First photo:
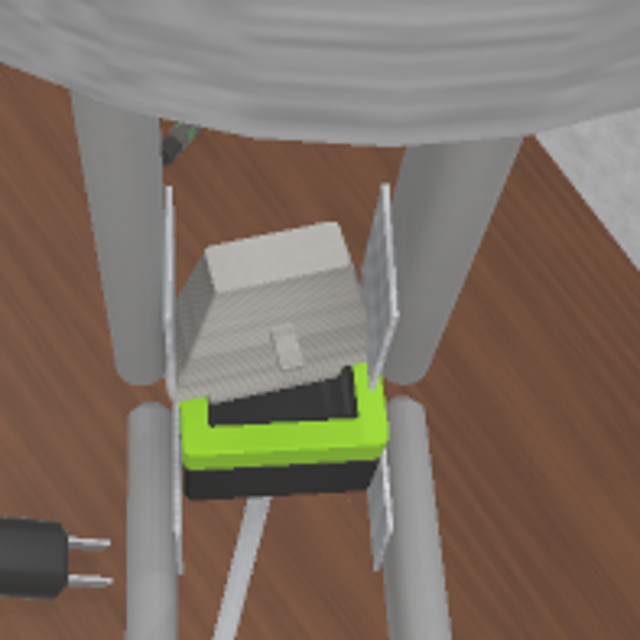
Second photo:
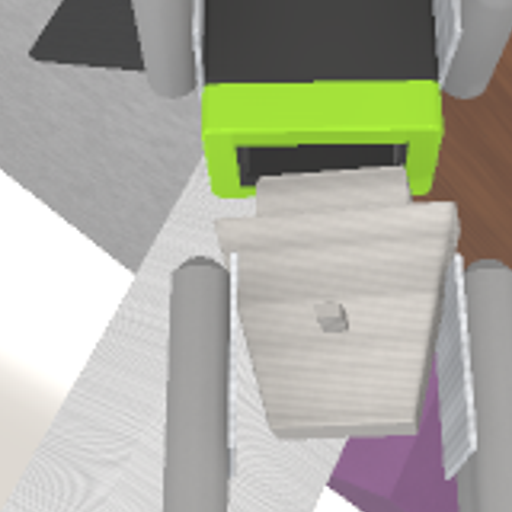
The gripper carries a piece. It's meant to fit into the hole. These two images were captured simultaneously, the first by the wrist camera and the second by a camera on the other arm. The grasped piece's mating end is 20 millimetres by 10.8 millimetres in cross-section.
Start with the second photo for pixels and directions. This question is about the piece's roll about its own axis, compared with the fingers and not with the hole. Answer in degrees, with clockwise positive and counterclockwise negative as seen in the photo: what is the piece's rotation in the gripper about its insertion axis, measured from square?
-13°

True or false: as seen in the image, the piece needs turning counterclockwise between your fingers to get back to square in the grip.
False

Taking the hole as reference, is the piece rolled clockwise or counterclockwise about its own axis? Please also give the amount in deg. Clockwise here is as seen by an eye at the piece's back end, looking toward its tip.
counterclockwise, 9 degrees

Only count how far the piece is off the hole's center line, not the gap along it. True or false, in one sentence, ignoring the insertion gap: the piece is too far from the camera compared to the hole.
True, it is too far from the camera.

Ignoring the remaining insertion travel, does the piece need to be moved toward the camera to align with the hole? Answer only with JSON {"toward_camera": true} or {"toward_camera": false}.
{"toward_camera": true}

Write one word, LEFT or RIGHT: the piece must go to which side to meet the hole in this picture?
LEFT

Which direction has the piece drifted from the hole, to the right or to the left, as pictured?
It has drifted to the right.
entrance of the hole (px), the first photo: (280,381)
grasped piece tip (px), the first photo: (266,360)
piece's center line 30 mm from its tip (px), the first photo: (276,266)
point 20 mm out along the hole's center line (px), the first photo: (288,325)
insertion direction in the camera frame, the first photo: [0.02, 0.41, 0.91]
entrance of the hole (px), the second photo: (321,165)
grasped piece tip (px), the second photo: (336,186)
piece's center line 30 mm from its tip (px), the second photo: (343,407)
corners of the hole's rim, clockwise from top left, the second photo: (243,148), (400,146), (395,181), (247,183)
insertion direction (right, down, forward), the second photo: [0.00, -0.88, 0.48]
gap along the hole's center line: 2 mm
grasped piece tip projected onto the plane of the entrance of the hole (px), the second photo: (335,174)
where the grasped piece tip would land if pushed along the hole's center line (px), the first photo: (265,364)
